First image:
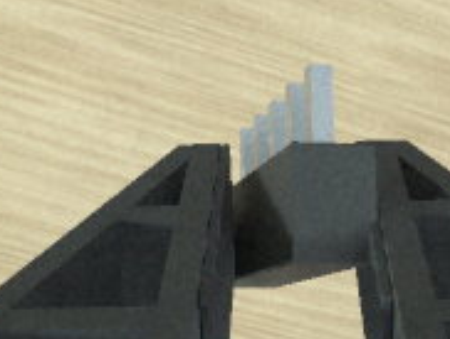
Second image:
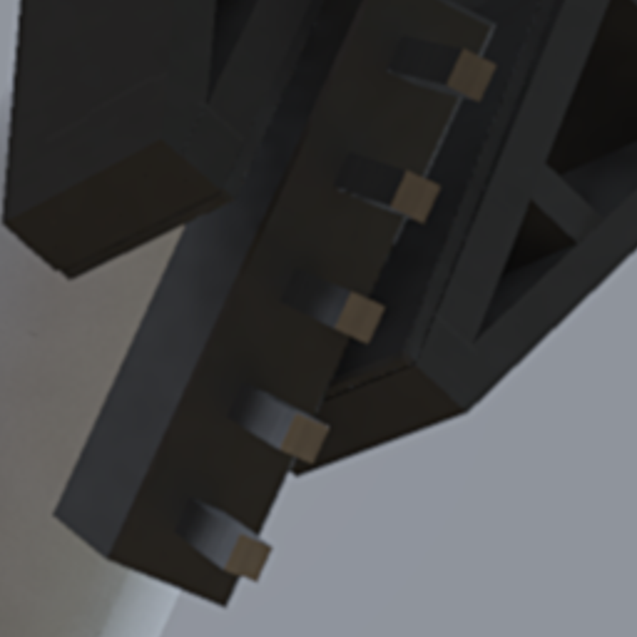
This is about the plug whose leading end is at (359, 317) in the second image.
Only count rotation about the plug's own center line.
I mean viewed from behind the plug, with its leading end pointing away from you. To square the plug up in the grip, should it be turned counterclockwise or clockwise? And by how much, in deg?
16 deg counterclockwise

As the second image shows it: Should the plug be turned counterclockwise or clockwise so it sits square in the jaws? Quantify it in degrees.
16 deg clockwise

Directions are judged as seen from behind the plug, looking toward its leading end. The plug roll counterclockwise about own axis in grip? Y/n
No

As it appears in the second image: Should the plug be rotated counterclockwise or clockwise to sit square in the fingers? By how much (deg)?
16 deg clockwise
